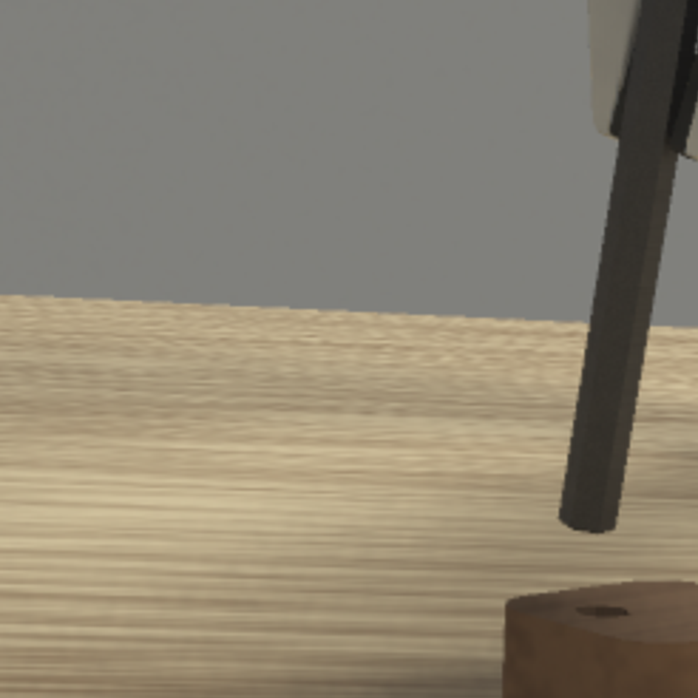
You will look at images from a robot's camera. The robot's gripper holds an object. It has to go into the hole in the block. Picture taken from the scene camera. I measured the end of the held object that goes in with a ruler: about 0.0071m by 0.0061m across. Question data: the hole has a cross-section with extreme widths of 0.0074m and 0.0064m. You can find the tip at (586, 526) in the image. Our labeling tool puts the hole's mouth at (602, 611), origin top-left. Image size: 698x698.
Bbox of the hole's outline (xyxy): [574, 605, 630, 617]
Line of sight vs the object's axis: 76°
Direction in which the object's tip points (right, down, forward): [-0.18, 0.95, 0.26]
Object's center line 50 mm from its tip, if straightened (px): (605, 106)
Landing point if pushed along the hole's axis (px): (582, 606)

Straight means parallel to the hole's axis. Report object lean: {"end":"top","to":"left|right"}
{"end":"top","to":"right"}

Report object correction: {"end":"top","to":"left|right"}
{"end":"top","to":"left"}

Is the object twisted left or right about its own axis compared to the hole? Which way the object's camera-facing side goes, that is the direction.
Right

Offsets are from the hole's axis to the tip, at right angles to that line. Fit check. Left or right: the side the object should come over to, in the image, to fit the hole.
Right

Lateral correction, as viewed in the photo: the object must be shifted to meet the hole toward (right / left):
Right

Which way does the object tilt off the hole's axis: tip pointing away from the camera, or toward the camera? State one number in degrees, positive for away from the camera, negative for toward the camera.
4

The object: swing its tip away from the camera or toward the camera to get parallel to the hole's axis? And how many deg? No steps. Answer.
Toward, 4°

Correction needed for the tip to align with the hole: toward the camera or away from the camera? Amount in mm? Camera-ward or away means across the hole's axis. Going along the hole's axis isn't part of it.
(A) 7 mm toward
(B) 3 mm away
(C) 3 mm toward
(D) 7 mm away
C
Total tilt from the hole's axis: 8°
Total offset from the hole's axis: 4 mm
